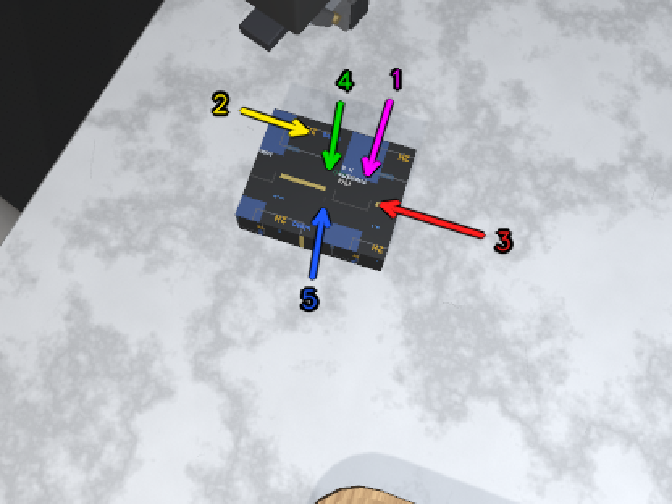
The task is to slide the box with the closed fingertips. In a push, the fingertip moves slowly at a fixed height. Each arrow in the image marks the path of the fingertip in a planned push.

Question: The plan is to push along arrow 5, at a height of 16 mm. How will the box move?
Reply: It slides along with almost no turn.
